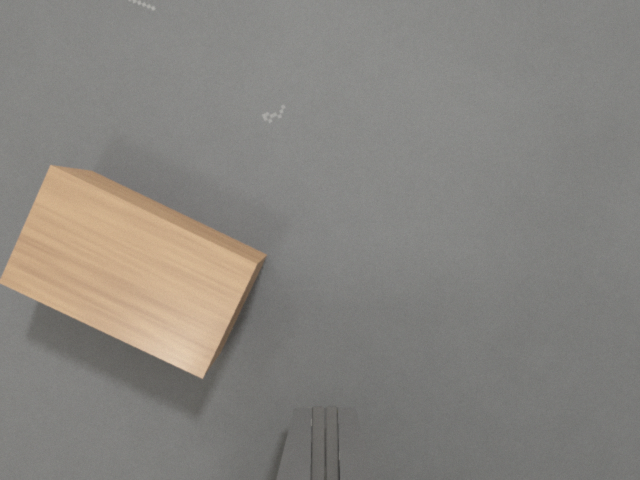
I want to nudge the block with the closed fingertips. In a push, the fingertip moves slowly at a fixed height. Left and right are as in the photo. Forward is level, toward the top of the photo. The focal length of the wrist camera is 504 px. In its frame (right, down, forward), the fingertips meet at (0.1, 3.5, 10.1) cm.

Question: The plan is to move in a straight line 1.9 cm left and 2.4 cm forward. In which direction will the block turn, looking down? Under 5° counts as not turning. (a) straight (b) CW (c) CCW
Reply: c

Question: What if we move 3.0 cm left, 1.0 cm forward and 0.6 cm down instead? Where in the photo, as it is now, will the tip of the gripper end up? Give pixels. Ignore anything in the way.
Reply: (182, 358)
